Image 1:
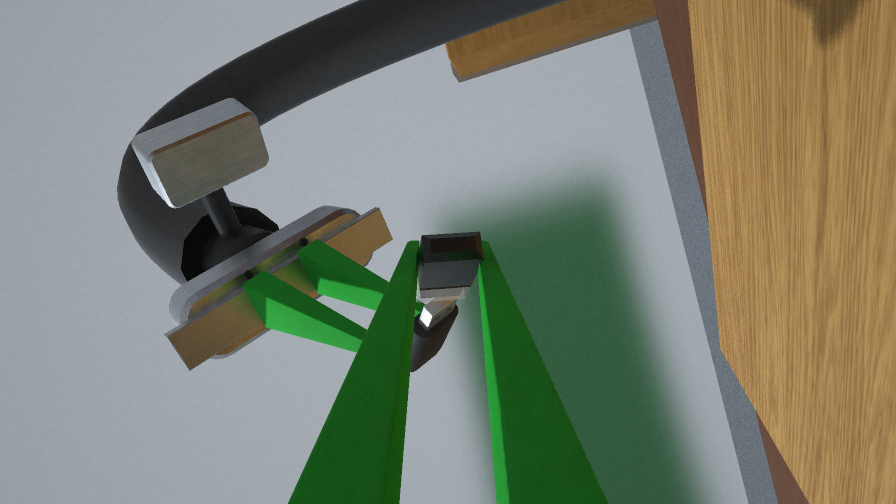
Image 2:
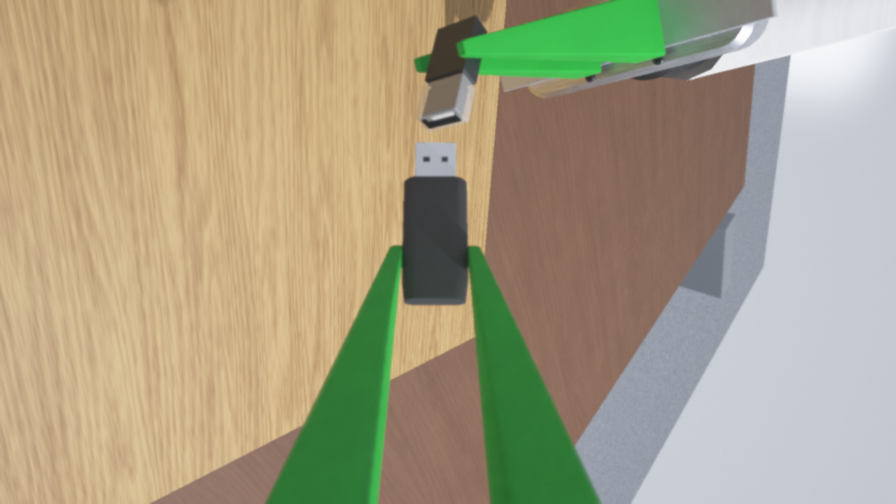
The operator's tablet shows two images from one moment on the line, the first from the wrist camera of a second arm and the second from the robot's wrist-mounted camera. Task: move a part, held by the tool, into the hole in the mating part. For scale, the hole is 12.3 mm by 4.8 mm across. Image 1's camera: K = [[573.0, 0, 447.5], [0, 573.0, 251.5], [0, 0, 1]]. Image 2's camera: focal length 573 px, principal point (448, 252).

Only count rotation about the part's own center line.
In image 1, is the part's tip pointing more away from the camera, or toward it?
Toward
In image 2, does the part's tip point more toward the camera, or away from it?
Away
